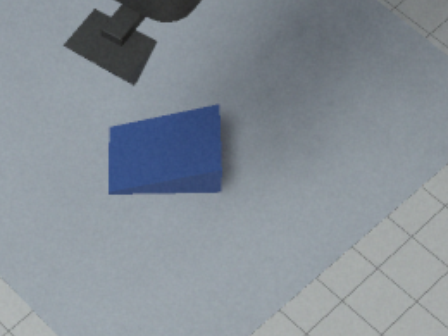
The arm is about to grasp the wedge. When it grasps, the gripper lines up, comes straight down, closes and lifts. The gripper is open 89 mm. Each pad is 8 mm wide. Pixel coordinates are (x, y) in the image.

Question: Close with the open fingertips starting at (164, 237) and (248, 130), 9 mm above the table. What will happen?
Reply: It slips out as the fingers close.
